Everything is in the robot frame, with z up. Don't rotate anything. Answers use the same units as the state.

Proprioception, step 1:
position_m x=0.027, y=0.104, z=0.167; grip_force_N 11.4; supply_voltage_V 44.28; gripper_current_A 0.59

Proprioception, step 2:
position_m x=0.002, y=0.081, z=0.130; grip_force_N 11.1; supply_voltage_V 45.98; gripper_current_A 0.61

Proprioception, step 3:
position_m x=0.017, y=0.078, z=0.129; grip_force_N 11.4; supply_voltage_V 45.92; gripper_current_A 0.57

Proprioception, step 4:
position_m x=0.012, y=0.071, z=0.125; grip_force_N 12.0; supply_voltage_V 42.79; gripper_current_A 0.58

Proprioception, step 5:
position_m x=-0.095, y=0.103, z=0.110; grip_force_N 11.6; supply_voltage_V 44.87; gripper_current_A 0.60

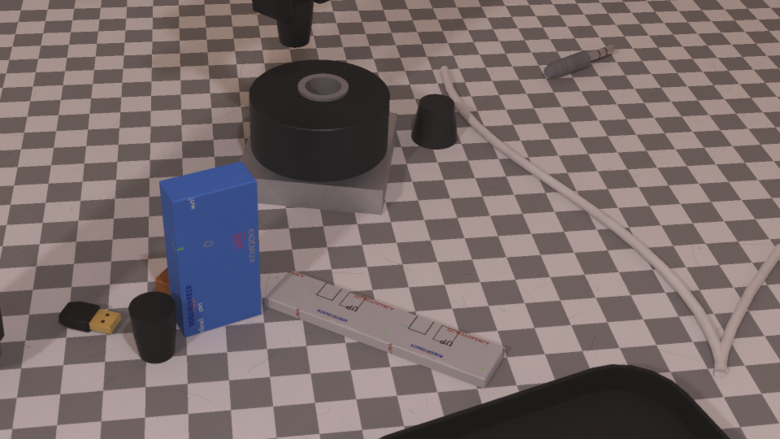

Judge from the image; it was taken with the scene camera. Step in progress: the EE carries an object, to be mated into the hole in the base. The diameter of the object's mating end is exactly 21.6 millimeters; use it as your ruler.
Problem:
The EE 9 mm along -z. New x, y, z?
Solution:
x=-0.095, y=0.103, z=0.101
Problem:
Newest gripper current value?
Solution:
0.60 A
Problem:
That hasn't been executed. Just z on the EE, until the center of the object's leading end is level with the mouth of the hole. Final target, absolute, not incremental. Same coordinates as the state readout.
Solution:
x=-0.095, y=0.103, z=0.080
